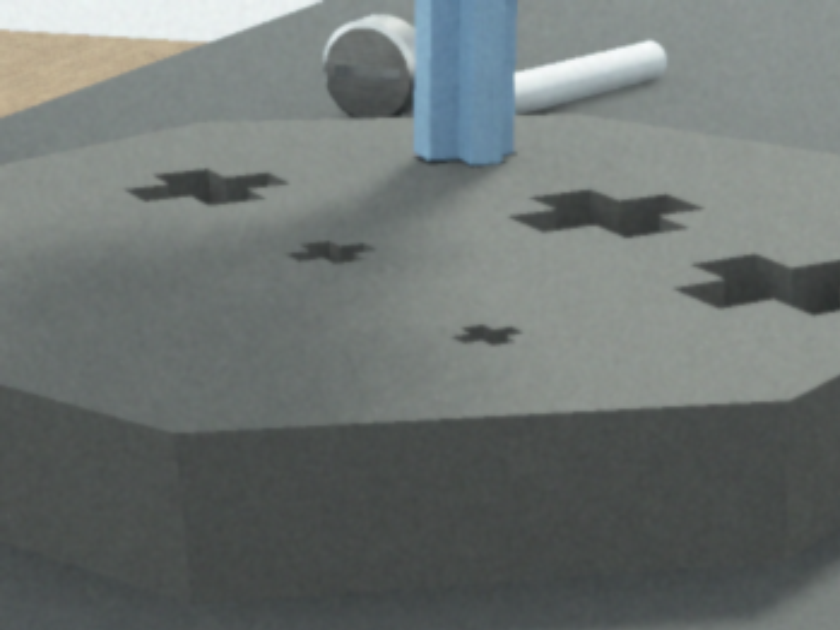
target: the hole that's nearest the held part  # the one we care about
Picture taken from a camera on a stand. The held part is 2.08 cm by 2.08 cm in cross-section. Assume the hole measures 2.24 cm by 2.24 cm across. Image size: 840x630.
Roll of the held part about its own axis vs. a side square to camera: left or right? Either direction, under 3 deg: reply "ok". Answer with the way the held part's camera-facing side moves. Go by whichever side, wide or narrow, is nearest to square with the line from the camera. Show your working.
Across its lower end, its midline runs from (425, 159) to (502, 153)
Square to the camera, that would run from (420, 154) to (507, 157)
So it's rolled about 28° right
Answer: Right
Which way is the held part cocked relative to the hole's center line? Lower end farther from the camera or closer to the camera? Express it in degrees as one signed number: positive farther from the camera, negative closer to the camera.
+1
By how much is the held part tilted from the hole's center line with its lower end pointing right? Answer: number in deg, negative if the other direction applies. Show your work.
Lower end at (464, 156)
20 mm back along its center line: (465, 64)
If it were straight, that would be at (460, 64)
The difference has a component of 4.6 px right
At about 4.64 px/mm, that's 4.6 / 4.64 = 1.0 mm
Its top leans asin(1.0 / 20) = 3° that way, so its lower end points left
Answer: -3
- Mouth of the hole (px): (466, 155)
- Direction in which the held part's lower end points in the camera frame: [-0.08, 0.91, 0.41]
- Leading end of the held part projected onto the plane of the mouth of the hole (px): (464, 158)
